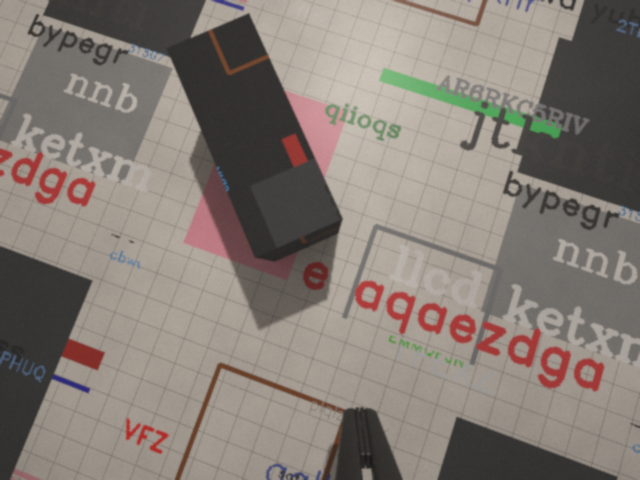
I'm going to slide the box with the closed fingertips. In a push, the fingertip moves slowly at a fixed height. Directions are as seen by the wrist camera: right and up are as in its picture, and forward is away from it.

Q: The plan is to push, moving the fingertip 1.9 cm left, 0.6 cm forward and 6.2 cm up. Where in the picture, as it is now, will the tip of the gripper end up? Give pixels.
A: (299, 217)

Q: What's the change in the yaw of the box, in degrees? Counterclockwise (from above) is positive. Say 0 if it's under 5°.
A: 0
